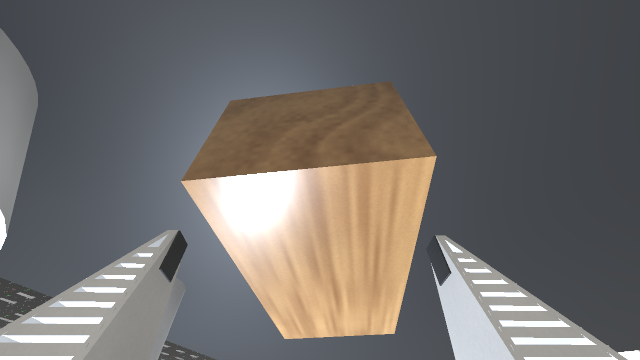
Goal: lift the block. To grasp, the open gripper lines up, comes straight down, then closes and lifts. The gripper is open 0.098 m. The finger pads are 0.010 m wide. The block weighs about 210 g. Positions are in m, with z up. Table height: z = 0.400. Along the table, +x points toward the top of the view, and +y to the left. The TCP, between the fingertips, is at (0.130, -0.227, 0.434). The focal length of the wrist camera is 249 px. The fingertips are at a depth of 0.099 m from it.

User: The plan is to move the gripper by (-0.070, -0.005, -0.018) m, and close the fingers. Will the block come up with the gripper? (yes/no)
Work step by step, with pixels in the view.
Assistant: Open fingertips: (243, 280) and (396, 282)
Their height above the table: 0.017 m
Way in: clear.
The fingers overlap it by 0.030 m from their tips.
Width at the pads: 0.061 m
Once gripped, the pads press on it head-on.
Weight: about 210 g
Center of mass: (326, 237), 0.058 m horizontally from the middle of where it's gripped
The pads can hold that.
Answer: yes

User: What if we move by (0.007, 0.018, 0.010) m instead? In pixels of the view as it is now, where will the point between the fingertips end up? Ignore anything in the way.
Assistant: (255, 253)

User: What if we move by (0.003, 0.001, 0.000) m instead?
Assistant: (307, 235)

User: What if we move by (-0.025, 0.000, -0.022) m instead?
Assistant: (311, 233)

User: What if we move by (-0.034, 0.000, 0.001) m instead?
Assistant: (311, 282)
